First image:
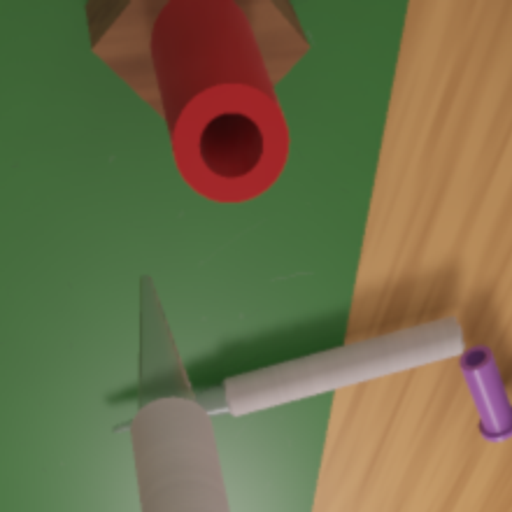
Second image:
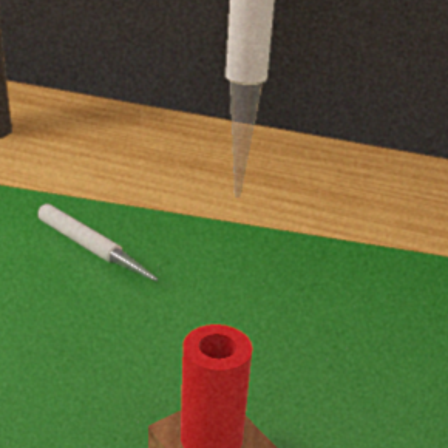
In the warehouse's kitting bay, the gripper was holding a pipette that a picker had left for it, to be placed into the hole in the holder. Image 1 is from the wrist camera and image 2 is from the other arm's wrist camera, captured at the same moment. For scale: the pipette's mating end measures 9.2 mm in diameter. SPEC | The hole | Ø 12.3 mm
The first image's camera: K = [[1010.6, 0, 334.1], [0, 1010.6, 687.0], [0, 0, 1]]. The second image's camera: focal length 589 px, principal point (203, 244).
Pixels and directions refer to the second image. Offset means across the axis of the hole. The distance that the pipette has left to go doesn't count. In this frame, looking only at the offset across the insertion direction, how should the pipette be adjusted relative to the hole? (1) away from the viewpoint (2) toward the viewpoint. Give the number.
2
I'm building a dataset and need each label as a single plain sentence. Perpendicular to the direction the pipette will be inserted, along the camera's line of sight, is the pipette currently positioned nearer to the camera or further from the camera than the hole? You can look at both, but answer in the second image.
It is positioned further from the camera.
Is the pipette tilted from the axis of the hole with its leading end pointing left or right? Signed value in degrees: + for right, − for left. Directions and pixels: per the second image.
0
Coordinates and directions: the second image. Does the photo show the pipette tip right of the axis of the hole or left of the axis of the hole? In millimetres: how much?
2.9 mm right
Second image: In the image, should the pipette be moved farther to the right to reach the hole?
No
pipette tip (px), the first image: (145, 279)
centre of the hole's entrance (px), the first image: (231, 145)
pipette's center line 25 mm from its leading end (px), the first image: (162, 376)
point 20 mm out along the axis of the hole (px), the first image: (248, 201)
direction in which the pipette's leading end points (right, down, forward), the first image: [-0.20, -0.80, 0.56]
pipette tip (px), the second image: (237, 196)
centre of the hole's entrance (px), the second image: (217, 346)
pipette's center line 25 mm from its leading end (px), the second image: (243, 119)
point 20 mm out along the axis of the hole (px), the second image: (221, 294)
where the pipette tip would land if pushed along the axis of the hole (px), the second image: (229, 309)
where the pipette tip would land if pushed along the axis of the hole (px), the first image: (122, 144)
